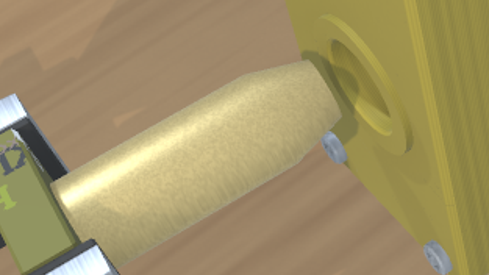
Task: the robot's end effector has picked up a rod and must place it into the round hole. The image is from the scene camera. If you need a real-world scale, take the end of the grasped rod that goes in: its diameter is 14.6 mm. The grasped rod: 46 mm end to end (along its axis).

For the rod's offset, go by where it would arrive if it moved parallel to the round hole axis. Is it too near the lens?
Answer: No
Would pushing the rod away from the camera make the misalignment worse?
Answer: Yes
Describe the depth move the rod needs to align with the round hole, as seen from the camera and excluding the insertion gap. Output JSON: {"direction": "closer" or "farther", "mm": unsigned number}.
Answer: {"direction": "closer", "mm": 7.2}
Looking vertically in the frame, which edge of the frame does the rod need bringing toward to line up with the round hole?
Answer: The bottom edge
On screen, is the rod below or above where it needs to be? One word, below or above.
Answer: above
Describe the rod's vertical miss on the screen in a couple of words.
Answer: Too far up
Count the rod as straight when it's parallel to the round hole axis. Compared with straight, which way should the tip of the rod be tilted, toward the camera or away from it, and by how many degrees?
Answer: Away from the camera, 8.4°
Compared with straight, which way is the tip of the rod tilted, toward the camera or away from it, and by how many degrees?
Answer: Toward the camera, 8.4°
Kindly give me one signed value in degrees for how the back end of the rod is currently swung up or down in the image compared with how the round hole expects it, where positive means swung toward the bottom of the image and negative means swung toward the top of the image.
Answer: -1.6°
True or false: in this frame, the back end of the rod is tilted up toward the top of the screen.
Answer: True
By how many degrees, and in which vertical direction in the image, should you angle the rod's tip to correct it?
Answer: 1.6° up
